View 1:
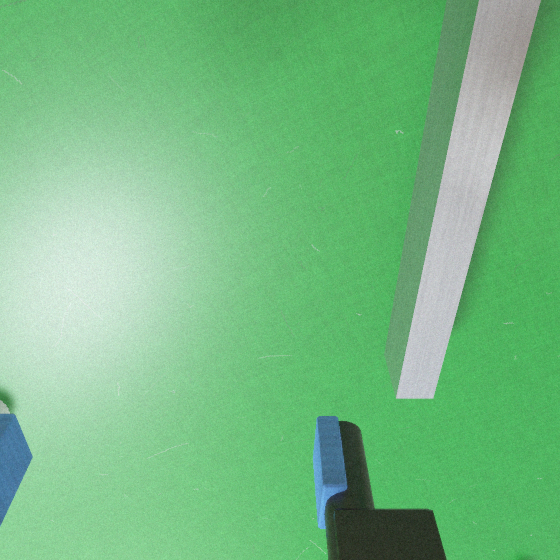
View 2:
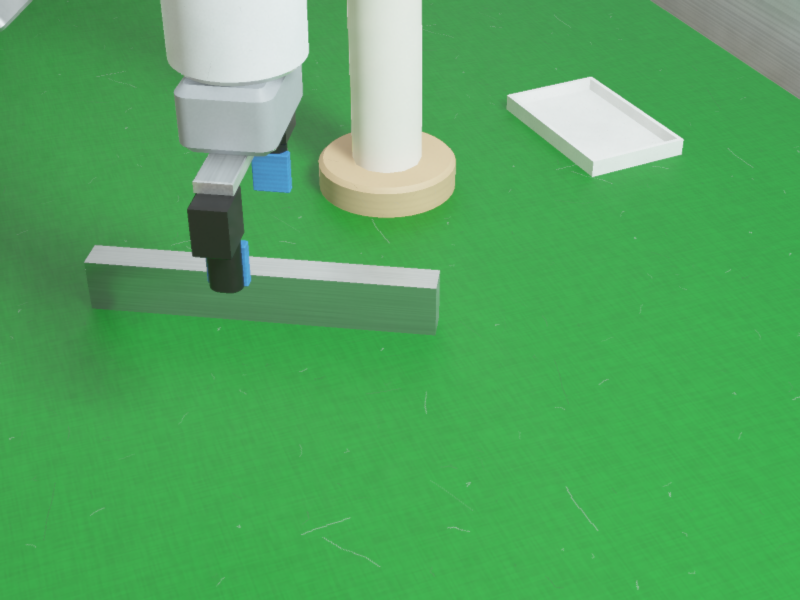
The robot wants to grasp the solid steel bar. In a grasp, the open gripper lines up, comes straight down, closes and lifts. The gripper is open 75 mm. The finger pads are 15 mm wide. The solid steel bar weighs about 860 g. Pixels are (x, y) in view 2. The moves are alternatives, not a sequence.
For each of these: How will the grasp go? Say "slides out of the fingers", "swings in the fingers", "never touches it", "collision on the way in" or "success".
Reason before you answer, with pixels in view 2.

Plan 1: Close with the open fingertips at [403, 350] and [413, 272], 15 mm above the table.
Way in: clear.
The fingers overlap it by 16 mm from their tips.
Width at the pads: 19 mm
Once gripped, the pads press on it about 5° from head-on.
Weight: about 860 g
Center of mass: [262, 289], 83 mm horizontally from the middle of where it's gripped
That's more twist than the pads can resist.
Answer: swings in the fingers

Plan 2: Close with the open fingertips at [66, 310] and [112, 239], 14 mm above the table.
Way in: clear.
The fingers overlap it by 17 mm from their tips.
Width at the pads: 17 mm
Once gripped, the pads press on it head-on.
Weight: about 860 g
Center of mass: [262, 289], 98 mm horizontally from the middle of where it's gripped
That's more twist than the pads can resist.
Answer: swings in the fingers

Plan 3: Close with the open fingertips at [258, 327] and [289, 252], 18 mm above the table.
Way in: clear.
The fingers overlap it by 13 mm from their tips.
Width at the pads: 17 mm
Once gripped, the pads press on it head-on.
Weight: about 860 g
Center of mass: [262, 289], 8 mm horizontally from the middle of where it's gripped
The pads can hold that.
Answer: success

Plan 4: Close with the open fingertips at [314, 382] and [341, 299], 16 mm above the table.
Way in: a finger hits the solid steel bar at [356, 276].
Answer: collision on the way in

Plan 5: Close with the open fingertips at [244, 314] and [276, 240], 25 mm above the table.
Way in: clear.
The fingers overlap it by 6 mm from their tips.
Width at the pads: 17 mm
Once gripped, the pads press on it head-on.
Weight: about 860 g
Center of mass: [262, 289], 1 mm horizontally from the middle of where it's gripped
The pads can hold that.
Answer: success

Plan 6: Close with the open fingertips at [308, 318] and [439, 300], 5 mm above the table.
Way in: a finger hits the solid steel bar at [302, 271].
Answer: collision on the way in

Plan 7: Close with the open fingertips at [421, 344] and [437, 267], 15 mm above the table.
Way in: clear.
The fingers overlap it by 16 mm from their tips.
Width at the pads: 17 mm
Once gripped, the pads press on it head-on.
Weight: about 860 g
Center of mass: [262, 289], 94 mm horizontally from the middle of where it's gripped
That's more twist than the pads can resist.
Answer: swings in the fingers

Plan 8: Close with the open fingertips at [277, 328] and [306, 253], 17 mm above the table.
Way in: clear.
The fingers overlap it by 14 mm from their tips.
Width at the pads: 17 mm
Once gripped, the pads press on it head-on.
Weight: about 860 g
Center of mass: [262, 289], 17 mm horizontally from the middle of where it's gripped
The pads can hold that.
Answer: success
